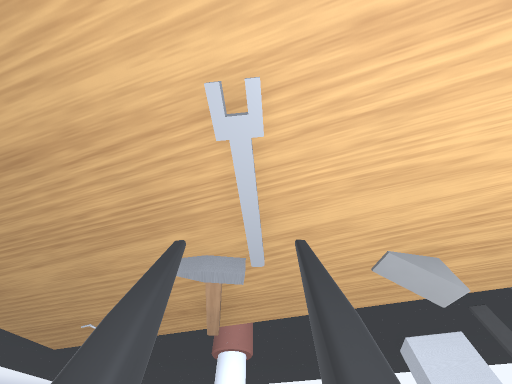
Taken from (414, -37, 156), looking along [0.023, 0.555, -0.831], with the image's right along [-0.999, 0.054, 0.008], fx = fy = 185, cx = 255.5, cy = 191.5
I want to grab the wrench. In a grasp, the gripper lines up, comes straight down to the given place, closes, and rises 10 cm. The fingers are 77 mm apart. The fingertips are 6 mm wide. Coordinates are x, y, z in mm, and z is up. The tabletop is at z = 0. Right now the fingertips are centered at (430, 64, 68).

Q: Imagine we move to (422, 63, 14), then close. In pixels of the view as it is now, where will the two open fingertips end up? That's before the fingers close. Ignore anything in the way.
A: (210, 197) and (292, 196)

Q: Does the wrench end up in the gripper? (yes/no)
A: no

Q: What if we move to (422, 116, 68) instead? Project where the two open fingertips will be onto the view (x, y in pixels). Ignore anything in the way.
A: (210, 283) and (299, 283)

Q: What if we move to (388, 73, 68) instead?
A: (245, 249) and (350, 248)

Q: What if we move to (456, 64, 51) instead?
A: (158, 227) and (257, 227)

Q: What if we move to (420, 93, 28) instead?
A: (216, 230) and (295, 230)

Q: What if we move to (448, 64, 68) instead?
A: (160, 243) and (269, 243)

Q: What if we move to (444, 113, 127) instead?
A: (152, 381) and (283, 380)

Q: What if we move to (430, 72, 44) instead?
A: (196, 227) and (289, 226)
